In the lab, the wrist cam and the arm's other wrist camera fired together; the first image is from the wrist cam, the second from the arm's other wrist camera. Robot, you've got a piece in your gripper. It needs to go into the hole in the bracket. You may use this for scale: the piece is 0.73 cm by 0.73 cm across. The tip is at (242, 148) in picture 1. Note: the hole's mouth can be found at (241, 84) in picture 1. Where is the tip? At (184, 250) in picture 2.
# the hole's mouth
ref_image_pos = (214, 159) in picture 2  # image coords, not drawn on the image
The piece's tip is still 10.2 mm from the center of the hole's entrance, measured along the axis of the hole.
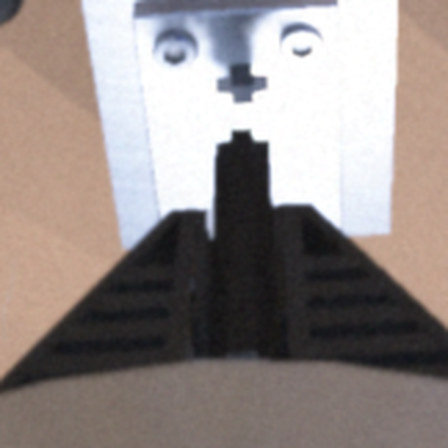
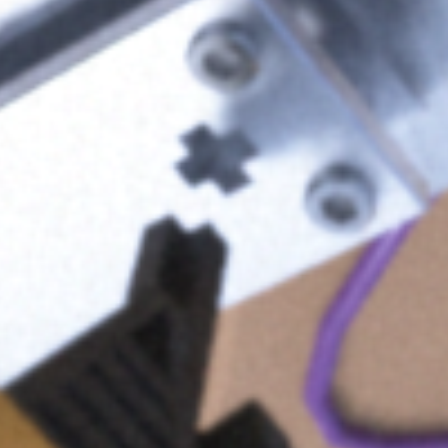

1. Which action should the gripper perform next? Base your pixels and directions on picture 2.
Move the piece 0.09 cm right and 0.10 cm toward the camera. Then slide it straight in.
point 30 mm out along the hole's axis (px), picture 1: (242, 278)
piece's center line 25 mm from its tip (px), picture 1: (243, 331)
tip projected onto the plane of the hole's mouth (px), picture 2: (202, 166)
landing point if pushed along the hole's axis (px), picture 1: (242, 91)
